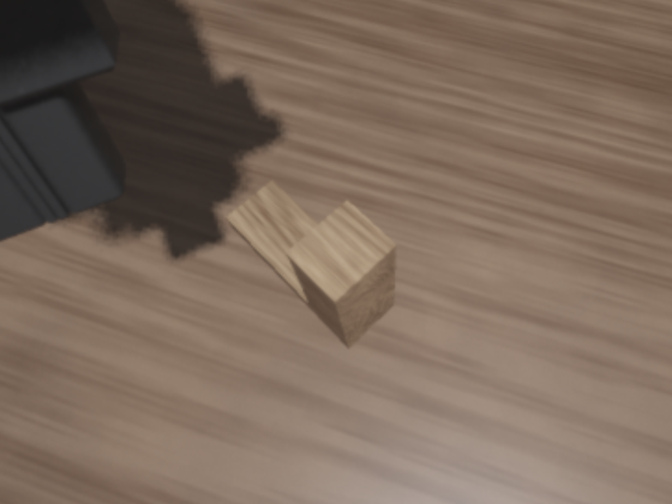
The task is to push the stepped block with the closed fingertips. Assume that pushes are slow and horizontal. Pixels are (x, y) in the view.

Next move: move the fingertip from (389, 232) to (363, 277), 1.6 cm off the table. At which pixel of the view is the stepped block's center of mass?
(330, 270)

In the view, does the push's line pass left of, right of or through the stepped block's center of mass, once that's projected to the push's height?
Right of it

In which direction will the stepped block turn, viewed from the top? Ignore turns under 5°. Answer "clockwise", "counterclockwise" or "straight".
clockwise
